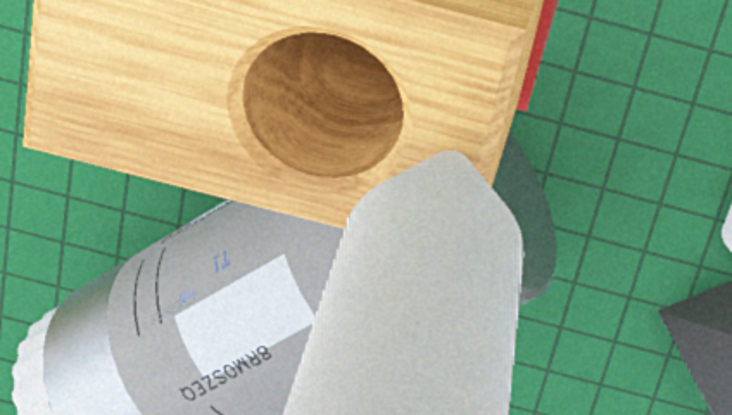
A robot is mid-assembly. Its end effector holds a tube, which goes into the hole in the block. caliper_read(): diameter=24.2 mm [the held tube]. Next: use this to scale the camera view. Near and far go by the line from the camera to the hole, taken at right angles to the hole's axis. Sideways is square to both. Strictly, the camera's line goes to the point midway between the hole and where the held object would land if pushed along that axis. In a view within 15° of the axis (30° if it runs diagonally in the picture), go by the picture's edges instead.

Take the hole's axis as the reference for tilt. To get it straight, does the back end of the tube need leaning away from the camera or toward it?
Away from the camera
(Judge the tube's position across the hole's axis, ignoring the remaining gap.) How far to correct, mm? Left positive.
21.1 mm
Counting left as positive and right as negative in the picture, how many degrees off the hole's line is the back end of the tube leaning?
-4°
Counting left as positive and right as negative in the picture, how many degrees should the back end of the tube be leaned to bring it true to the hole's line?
4°
